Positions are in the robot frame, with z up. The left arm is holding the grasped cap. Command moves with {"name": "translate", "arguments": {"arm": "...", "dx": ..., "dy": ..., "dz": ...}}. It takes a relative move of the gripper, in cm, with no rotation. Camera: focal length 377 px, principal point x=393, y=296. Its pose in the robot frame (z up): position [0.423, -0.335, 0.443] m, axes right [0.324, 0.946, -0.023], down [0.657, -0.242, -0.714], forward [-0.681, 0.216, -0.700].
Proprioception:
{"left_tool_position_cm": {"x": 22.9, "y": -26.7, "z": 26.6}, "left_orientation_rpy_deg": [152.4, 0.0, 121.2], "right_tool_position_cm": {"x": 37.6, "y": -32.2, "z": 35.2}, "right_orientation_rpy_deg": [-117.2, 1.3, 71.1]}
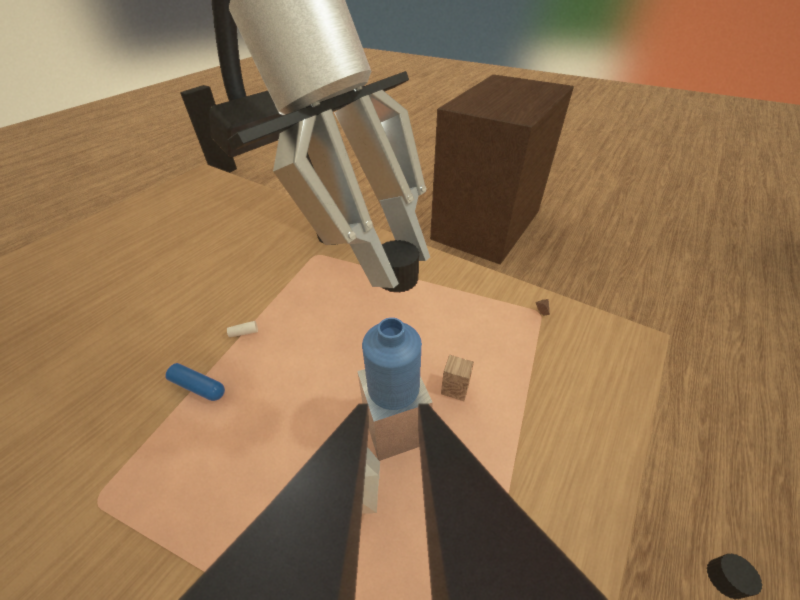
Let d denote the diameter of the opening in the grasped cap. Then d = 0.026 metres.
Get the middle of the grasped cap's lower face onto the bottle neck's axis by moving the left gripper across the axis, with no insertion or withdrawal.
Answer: {"name": "translate", "arguments": {"arm": "left", "dx": -1.2, "dy": -0.3, "dz": 0.0}}
